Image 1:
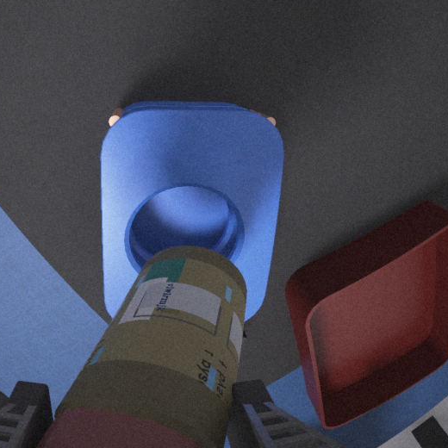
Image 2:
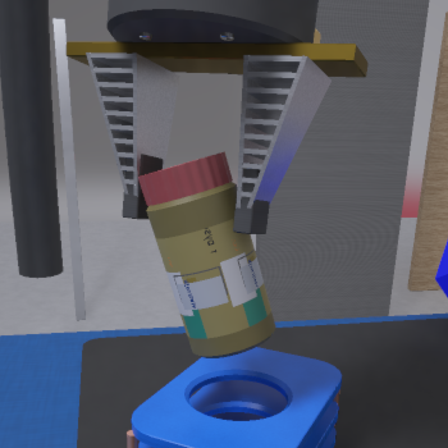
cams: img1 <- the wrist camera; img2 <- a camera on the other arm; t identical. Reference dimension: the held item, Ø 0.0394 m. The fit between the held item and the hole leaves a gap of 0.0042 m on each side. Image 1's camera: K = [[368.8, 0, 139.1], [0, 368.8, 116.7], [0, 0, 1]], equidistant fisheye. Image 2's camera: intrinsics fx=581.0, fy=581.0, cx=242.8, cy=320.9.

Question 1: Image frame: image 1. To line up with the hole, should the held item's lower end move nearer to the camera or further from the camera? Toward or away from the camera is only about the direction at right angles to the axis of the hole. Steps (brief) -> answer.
Image 1: leading end at (192, 288), hole at (185, 240)
Image 2: leading end at (234, 341), hole at (238, 393)
Let g be the gap along the axis, d the offset away from image 1's camera, and s the offset to the right in image 1
s ≈ -1.7 mm
In image 1 it looks 17.9 mm out along the axis: 0.46 g + 0.89 d + 0.01 s = 17.9
In image 2 it looks 23.1 mm out along the axis: 0.88 g - 0.46 d - 0.07 s = 23.1
Solving: g = 28.8 mm, d = 5.2 mm
=> nearer
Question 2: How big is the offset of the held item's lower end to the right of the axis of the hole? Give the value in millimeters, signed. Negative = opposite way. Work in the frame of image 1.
-1.7
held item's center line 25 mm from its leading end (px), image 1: (176, 335)
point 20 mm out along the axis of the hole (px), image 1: (191, 264)
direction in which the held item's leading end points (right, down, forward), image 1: [0.30, -0.19, 0.93]
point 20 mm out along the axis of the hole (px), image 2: (239, 354)
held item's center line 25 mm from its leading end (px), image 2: (219, 289)
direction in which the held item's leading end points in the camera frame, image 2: [0.27, 0.92, 0.29]
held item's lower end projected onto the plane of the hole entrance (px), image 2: (233, 397)
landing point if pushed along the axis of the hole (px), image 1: (184, 251)
